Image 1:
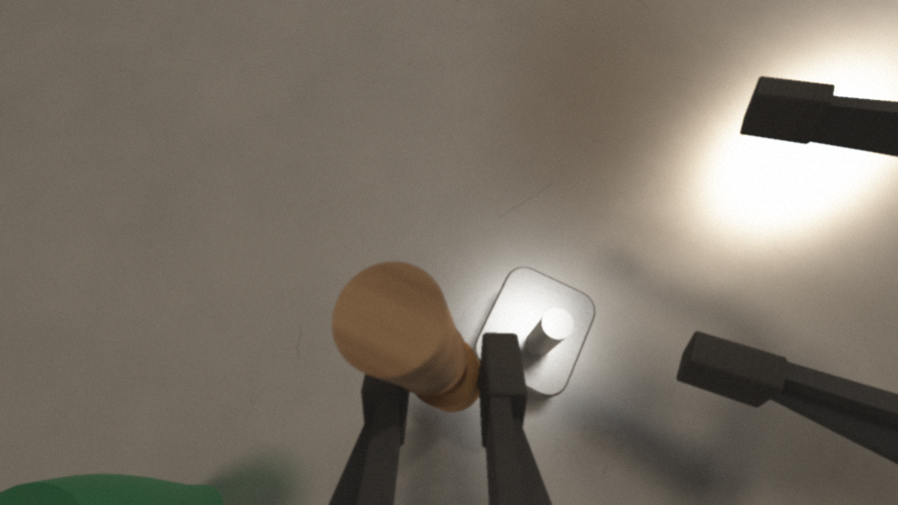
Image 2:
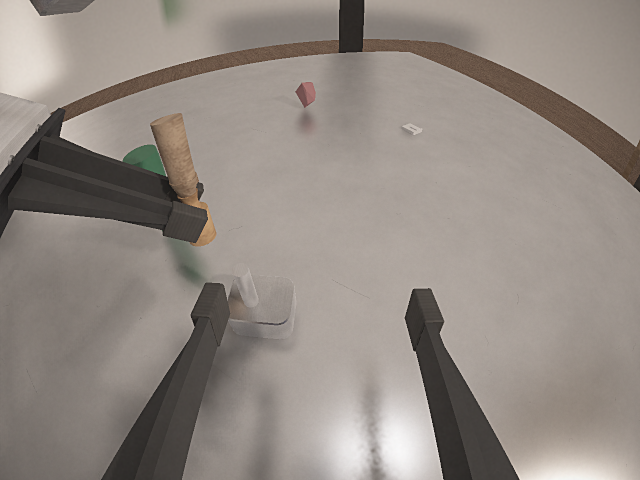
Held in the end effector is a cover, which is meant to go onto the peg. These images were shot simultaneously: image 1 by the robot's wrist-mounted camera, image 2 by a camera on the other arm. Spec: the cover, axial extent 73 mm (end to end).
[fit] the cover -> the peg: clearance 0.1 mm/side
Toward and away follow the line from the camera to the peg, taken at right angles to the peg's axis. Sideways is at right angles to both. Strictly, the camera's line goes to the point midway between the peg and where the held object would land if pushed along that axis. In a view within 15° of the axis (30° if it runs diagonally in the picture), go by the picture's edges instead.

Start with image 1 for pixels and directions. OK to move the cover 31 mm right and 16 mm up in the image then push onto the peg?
No. Swing the cover's rear end 8° right, pivoting on its leading end. Then make that move, and push it straight on.
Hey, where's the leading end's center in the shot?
(452, 379)
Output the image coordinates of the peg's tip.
(557, 323)
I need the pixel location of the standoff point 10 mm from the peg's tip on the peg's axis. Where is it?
(565, 315)
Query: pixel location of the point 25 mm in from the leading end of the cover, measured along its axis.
(439, 366)
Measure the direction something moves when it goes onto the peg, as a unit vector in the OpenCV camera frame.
[-0.01, 0.36, 0.93]
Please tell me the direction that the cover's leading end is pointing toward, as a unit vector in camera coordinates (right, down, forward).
[0.13, 0.36, 0.92]
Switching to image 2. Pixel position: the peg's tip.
(240, 269)
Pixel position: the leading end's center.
(202, 237)
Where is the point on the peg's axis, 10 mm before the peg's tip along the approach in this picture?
(236, 257)
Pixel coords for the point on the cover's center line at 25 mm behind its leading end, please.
(190, 201)
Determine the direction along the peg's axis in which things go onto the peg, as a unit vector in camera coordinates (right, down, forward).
[0.01, 0.68, 0.73]
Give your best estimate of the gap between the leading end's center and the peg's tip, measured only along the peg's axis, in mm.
2
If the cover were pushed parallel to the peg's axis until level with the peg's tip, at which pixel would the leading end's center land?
(203, 239)
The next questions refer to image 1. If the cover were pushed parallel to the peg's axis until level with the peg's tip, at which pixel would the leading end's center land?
(452, 380)
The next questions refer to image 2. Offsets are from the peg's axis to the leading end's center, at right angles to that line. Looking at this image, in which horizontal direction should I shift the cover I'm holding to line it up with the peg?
To the right.
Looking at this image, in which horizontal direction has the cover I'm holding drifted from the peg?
To the left.
